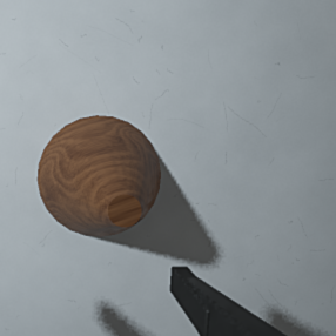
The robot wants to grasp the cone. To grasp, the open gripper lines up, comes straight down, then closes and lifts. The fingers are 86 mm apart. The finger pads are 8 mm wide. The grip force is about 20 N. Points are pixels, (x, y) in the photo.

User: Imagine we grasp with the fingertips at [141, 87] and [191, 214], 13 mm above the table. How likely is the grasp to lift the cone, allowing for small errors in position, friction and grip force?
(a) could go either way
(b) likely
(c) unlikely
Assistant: c
